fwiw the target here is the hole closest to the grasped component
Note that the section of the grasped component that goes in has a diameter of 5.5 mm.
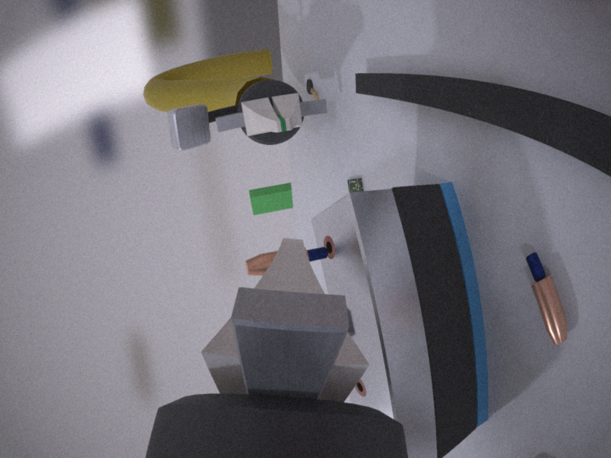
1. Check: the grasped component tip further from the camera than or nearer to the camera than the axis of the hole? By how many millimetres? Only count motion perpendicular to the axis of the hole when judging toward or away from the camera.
1.5 mm further
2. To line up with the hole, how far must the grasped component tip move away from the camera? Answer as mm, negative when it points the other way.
-1.5
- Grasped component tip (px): (326, 252)
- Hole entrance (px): (329, 247)
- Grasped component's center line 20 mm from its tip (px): (285, 260)
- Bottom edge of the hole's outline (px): (330, 253)
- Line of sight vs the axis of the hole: 64 deg
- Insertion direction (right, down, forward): [0.91, -0.15, 0.38]
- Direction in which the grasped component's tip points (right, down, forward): [0.91, -0.15, 0.38]
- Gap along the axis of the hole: 1.3 mm
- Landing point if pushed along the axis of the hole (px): (328, 251)
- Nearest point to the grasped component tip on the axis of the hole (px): (326, 247)
